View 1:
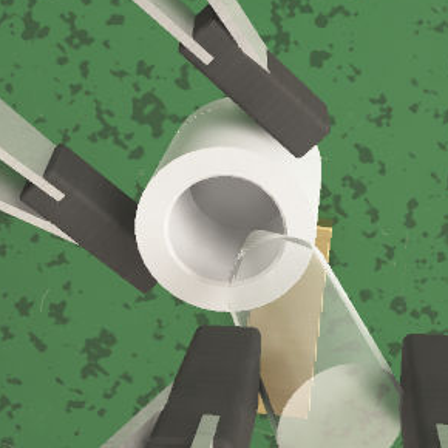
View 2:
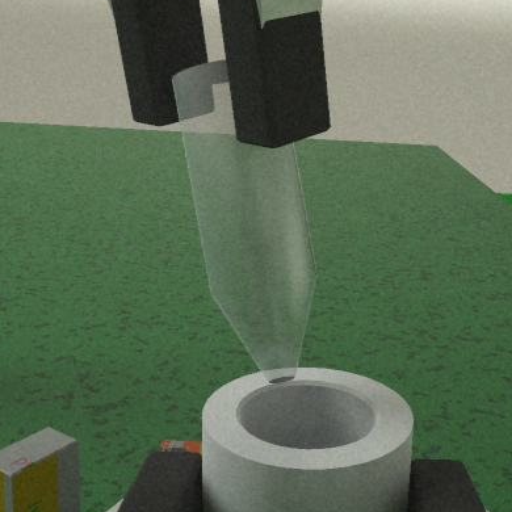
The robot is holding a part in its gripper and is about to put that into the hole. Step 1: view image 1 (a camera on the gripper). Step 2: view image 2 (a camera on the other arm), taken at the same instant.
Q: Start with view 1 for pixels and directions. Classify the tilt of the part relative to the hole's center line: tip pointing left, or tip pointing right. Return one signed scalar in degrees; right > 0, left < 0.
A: -18
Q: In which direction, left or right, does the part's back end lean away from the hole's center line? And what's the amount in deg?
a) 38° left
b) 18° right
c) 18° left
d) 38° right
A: b
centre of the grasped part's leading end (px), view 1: [257, 240]
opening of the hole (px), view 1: [225, 231]
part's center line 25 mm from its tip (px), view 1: [292, 313]
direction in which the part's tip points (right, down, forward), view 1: [-0.32, -0.28, 0.91]
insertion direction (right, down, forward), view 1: [0.00, -0.26, 0.96]
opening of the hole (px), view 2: [308, 411]
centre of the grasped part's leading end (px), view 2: [281, 379]
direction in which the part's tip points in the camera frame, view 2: [0.18, 0.98, 0.00]
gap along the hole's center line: 3 mm
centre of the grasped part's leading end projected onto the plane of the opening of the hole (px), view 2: [281, 397]
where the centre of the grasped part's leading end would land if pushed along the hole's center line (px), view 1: [259, 232]
